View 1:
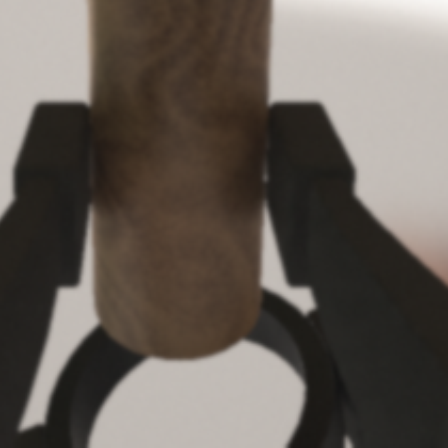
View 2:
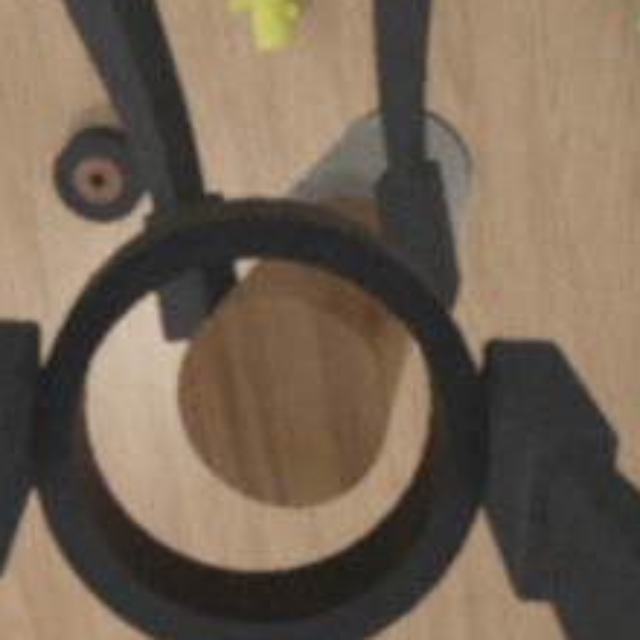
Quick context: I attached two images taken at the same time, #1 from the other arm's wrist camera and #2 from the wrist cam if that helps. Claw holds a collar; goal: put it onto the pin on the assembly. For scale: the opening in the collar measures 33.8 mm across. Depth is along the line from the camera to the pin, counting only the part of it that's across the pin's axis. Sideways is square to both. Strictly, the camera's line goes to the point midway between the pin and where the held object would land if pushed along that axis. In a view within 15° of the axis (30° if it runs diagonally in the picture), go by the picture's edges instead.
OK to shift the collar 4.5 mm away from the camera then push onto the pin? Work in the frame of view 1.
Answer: No. Tilt the collar's tail end 14° left and 3° toward the camera, pivoting on its leading end. Then make that move, and push it straight on.

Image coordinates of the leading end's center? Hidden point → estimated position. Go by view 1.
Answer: (185, 387)

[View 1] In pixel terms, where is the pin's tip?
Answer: (176, 294)

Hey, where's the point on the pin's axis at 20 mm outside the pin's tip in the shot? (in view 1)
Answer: (175, 407)

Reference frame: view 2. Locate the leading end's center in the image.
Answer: (257, 404)

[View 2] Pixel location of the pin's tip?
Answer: (280, 402)

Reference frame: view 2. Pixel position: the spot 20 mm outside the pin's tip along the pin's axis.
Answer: (233, 490)

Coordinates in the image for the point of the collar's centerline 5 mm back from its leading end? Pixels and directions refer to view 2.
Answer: (258, 426)

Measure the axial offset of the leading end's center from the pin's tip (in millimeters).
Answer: 11.7

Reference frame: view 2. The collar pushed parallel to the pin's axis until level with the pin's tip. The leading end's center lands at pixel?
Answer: (282, 361)

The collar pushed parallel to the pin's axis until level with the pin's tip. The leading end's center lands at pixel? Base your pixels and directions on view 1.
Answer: (186, 318)

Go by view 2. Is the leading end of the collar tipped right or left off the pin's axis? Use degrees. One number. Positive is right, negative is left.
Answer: -13

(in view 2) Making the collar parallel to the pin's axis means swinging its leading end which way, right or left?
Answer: Right
